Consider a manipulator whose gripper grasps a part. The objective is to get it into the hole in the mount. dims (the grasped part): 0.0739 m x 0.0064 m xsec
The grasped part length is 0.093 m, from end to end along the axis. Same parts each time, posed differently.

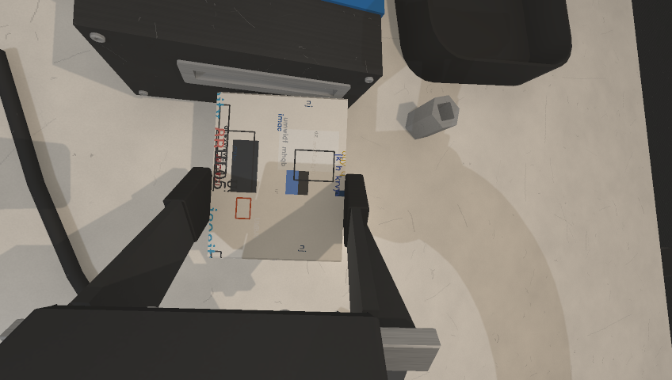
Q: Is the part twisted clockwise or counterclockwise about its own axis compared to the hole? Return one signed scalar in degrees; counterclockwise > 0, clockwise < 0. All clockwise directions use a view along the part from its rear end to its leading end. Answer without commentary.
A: 17
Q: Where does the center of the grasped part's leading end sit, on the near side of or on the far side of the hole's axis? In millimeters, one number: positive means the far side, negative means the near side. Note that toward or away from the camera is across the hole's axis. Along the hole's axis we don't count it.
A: 4.2
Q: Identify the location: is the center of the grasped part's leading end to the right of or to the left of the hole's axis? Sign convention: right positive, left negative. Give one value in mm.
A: 7.5
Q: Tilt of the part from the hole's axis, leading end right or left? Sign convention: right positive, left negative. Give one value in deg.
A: 3
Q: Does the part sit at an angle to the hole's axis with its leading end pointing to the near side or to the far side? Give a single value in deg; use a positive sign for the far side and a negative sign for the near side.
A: -2
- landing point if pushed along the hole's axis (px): [284, 89]
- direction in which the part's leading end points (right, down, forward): [0.04, -1.00, 0.04]

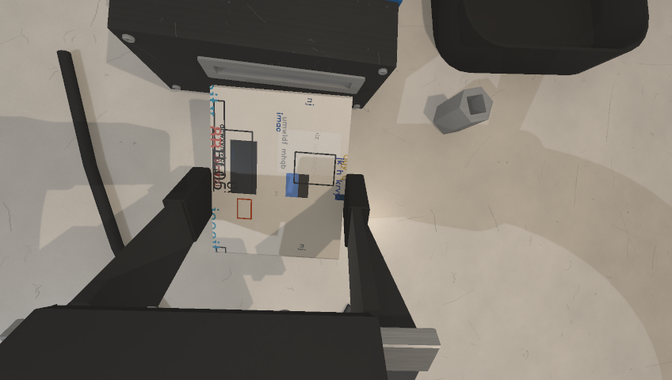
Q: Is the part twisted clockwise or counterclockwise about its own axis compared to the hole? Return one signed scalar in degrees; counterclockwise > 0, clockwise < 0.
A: 8
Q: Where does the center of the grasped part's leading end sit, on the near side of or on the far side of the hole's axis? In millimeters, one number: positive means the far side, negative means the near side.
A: -11.6
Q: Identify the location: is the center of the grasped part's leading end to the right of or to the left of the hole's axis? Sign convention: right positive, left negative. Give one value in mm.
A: -1.1
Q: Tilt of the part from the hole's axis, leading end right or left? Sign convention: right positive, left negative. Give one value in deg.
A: -1
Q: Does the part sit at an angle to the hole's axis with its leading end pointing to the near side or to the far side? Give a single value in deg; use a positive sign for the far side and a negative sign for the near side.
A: -15
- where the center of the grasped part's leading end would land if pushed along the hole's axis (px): [284, 68]
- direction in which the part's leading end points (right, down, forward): [0.08, -0.98, -0.21]

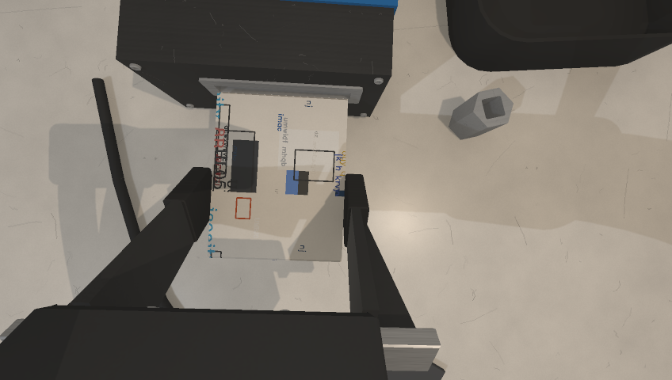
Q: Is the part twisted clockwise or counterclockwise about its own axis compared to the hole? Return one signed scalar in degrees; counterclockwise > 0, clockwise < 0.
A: 0
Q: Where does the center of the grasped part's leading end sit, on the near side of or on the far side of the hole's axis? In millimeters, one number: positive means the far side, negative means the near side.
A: 0.0
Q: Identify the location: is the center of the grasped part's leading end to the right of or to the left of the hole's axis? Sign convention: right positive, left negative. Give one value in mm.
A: 0.0
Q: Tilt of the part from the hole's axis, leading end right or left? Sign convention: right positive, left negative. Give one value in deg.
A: 0
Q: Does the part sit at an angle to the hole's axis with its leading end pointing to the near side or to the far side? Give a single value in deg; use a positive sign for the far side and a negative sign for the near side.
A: 0
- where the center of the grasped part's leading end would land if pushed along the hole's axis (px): [284, 92]
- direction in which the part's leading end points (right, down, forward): [0.04, -1.00, 0.04]

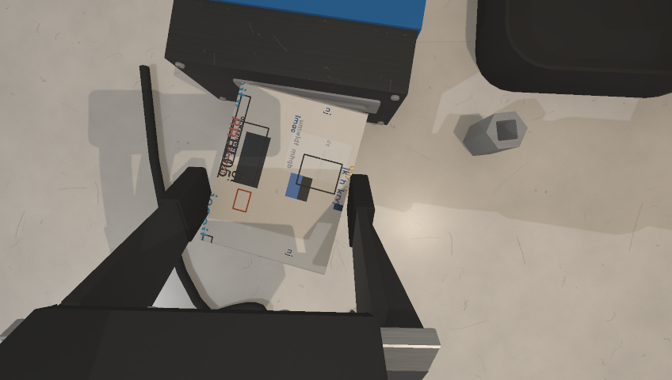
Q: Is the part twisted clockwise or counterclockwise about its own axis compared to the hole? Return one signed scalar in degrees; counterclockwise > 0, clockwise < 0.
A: 1
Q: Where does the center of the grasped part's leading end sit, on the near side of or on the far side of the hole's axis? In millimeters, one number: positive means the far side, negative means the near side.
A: -15.5
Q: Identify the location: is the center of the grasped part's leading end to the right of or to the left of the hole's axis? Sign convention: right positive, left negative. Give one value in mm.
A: -1.5
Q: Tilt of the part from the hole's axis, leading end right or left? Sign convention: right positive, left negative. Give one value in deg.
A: 6
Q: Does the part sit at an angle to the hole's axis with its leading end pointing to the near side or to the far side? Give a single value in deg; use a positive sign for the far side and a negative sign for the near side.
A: -1
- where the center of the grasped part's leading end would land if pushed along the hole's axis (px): [307, 88]
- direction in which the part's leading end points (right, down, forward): [0.26, -0.97, 0.00]

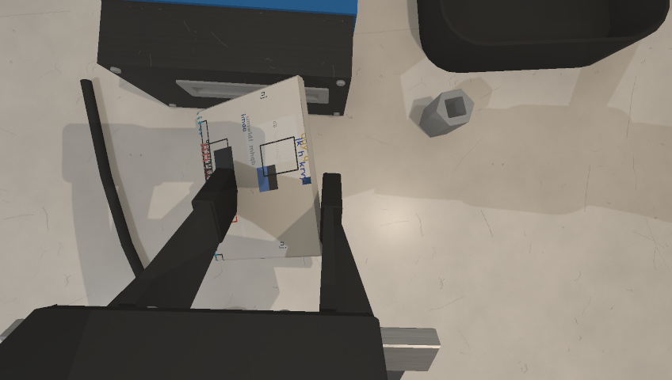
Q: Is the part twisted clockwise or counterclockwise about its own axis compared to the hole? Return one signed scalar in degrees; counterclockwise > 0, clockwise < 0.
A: 27
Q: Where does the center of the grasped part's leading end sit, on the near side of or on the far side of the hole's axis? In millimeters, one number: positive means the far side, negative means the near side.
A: -10.9
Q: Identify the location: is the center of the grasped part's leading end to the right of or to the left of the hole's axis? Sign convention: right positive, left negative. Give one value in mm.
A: -6.3
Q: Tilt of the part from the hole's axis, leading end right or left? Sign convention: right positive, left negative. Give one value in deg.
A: -10
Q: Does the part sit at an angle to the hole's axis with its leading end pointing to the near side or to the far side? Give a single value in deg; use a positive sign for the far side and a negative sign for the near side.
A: 3
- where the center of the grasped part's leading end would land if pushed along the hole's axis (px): [246, 85]
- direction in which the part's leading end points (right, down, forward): [-0.13, -0.99, 0.04]

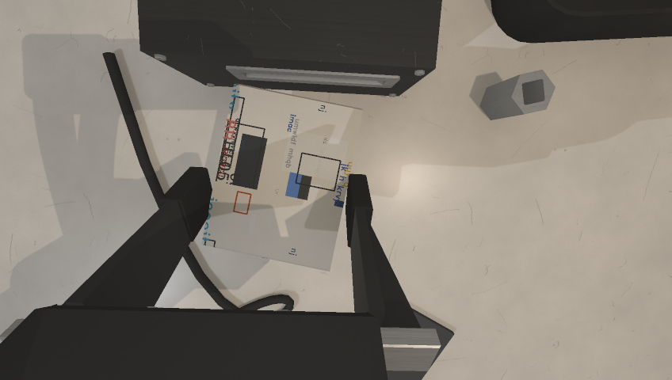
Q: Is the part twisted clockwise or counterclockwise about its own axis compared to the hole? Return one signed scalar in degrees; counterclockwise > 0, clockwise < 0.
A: 4
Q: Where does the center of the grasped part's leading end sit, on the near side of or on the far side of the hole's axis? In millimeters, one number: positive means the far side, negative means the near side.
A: 6.1
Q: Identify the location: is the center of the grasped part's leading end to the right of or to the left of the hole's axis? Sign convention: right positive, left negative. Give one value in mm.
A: -8.2
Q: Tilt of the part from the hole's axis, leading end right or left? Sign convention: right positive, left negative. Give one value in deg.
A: 10
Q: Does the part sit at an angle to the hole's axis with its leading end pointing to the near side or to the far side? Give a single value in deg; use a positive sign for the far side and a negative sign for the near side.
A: 7
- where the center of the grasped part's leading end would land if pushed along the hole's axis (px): [300, 80]
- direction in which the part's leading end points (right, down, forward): [0.20, -0.98, -0.01]

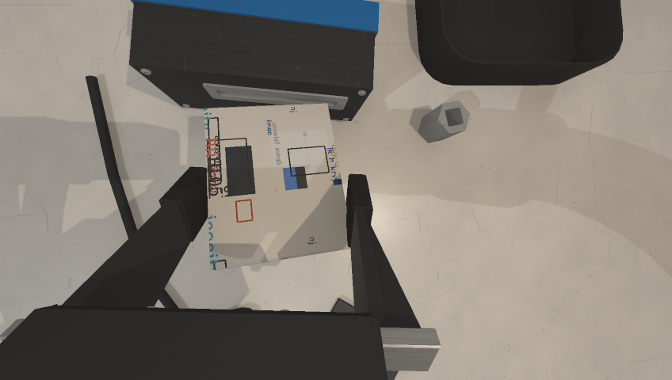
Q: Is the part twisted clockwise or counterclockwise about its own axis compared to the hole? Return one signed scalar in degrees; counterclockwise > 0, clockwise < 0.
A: -3
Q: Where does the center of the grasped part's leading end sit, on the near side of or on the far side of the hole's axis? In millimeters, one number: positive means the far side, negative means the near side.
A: -7.3
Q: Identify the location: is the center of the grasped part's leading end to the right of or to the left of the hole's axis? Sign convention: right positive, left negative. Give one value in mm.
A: -6.1
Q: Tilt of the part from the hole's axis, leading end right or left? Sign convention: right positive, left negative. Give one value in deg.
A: -8
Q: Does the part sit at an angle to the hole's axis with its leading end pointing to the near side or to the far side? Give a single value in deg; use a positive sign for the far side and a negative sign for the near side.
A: 16
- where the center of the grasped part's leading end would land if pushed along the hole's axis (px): [269, 93]
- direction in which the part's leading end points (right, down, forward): [-0.17, -0.95, 0.28]

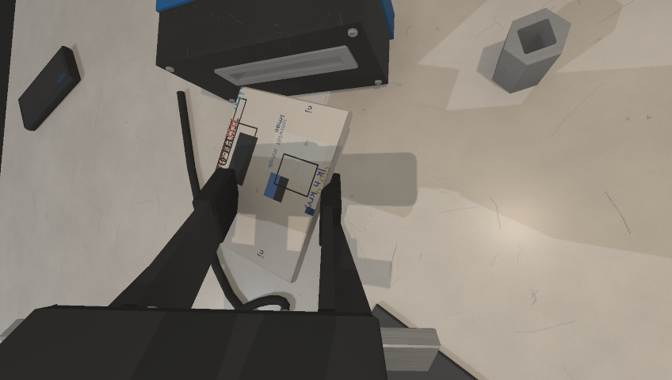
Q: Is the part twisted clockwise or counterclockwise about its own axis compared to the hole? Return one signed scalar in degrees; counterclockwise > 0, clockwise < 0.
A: 2
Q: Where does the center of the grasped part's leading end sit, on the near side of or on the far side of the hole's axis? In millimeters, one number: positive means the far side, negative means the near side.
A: -13.3
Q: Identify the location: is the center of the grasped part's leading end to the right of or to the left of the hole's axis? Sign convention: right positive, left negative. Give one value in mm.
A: 6.6
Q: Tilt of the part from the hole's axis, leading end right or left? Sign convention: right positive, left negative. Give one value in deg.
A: 15
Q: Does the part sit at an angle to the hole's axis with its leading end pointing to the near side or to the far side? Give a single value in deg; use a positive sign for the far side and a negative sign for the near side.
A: -8
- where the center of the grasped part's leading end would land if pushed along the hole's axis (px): [295, 60]
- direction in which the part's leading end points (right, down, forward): [0.32, -0.95, -0.04]
